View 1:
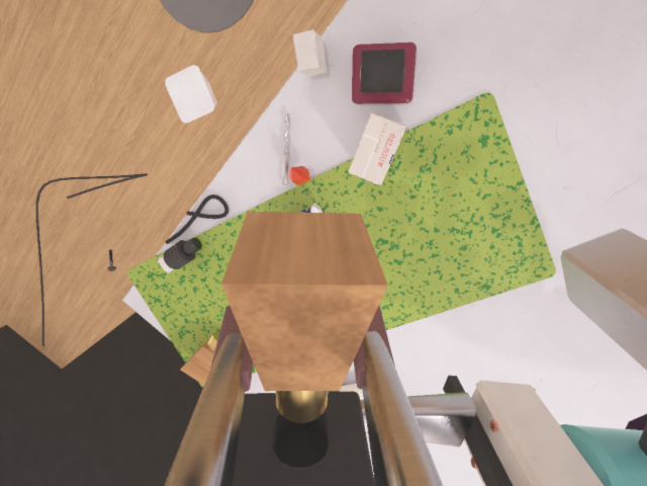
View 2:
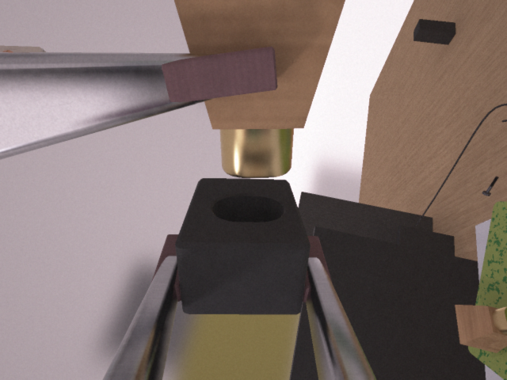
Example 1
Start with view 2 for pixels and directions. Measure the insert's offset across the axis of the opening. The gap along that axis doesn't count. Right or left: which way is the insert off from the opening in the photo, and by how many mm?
Right, 2.7 mm
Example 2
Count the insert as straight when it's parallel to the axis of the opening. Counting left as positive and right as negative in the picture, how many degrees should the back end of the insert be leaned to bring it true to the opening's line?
-2°
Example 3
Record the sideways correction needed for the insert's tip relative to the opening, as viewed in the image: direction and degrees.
Left, 2°
